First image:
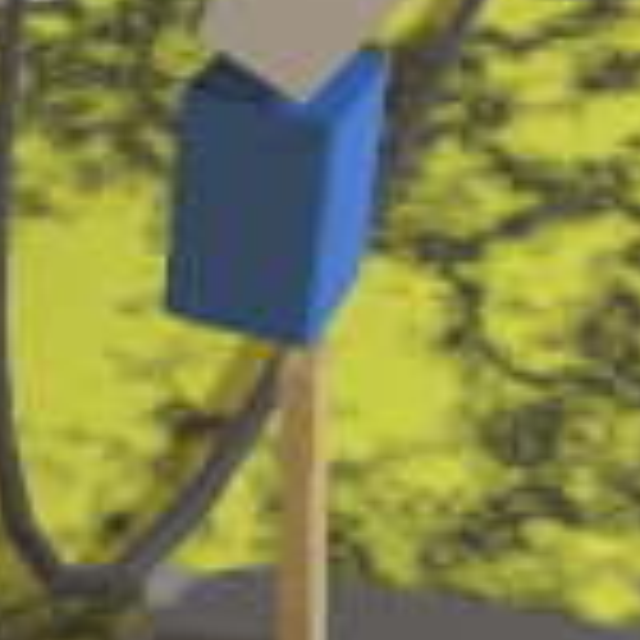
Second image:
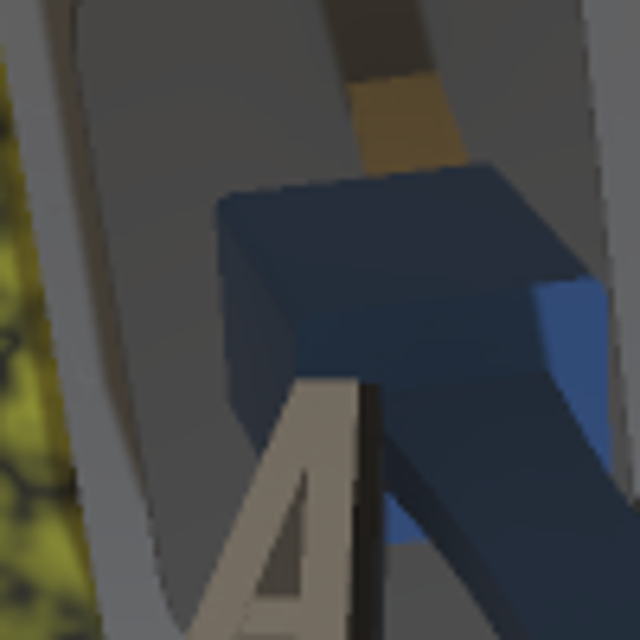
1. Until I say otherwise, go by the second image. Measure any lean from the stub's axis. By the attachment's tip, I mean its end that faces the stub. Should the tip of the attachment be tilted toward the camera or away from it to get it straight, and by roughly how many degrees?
Away from the camera, 5°
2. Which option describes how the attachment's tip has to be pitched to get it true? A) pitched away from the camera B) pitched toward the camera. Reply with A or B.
A
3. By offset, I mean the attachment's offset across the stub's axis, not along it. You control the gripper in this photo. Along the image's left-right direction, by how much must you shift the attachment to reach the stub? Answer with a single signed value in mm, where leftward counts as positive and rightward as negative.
-4.8 mm
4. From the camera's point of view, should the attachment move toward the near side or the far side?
Toward the far side.
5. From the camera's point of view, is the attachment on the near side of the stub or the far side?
The near side.
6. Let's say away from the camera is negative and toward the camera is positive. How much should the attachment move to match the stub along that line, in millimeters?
-2.7 mm
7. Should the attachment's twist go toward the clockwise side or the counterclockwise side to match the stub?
counterclockwise
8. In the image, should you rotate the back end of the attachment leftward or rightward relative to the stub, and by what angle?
Leftward, 9°
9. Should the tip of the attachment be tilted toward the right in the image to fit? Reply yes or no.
yes
